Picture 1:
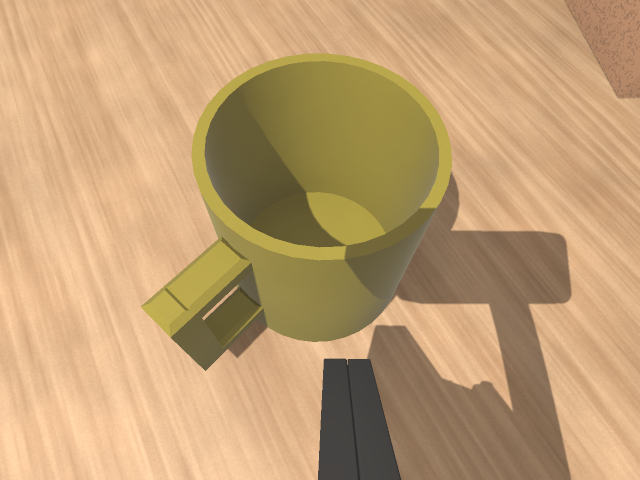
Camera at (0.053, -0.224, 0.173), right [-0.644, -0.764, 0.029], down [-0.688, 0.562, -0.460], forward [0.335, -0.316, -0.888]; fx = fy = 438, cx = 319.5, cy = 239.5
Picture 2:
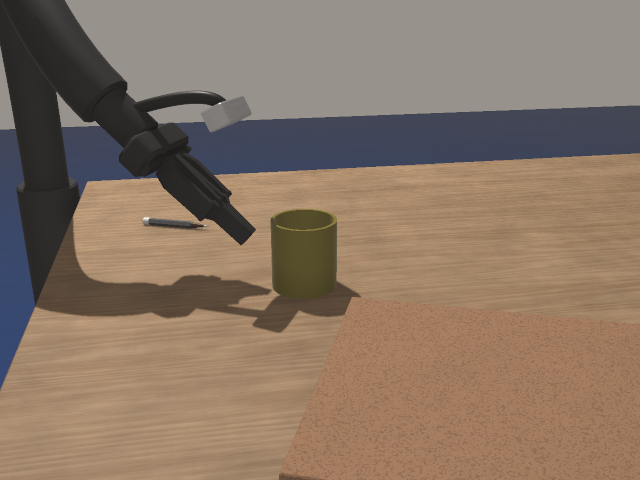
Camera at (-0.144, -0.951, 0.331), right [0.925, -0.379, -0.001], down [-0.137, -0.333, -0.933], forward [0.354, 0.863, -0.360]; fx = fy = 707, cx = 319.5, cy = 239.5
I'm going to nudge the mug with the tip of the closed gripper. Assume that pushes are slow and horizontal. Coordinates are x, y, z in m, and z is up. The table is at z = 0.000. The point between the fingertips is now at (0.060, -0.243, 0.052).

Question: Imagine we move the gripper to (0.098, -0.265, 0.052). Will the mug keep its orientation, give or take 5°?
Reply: Yes
